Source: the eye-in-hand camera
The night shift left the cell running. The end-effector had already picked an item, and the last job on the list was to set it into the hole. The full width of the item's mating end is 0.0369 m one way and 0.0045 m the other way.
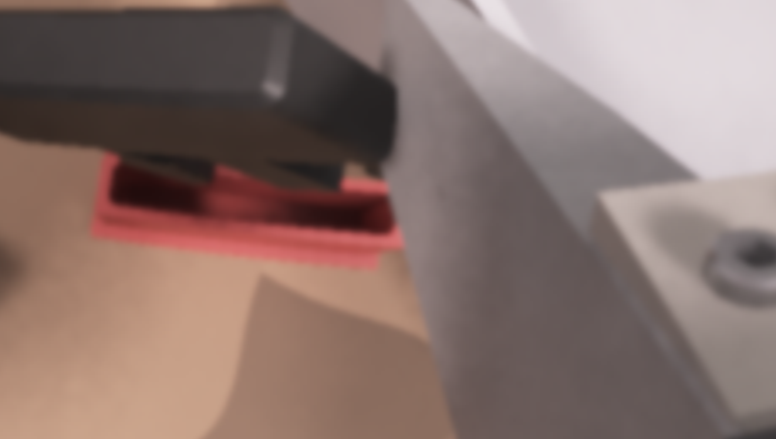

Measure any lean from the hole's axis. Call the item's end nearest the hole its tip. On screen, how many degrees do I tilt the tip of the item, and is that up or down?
6.4°, up
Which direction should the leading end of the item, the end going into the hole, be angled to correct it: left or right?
left
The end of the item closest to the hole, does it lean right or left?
It leans right.
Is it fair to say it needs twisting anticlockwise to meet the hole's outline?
Yes
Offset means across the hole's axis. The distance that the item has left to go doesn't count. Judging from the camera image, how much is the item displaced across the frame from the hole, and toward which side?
5 mm toward the right
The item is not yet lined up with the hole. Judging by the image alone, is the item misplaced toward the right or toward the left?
Toward the right
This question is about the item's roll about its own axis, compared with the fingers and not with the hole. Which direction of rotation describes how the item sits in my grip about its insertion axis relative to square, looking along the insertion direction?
Clockwise
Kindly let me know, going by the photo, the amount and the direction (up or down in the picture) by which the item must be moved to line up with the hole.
Down, 1 mm
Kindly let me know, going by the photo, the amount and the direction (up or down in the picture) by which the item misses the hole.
Up, 1 mm
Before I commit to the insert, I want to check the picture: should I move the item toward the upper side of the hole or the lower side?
Move it toward the lower side in the picture.
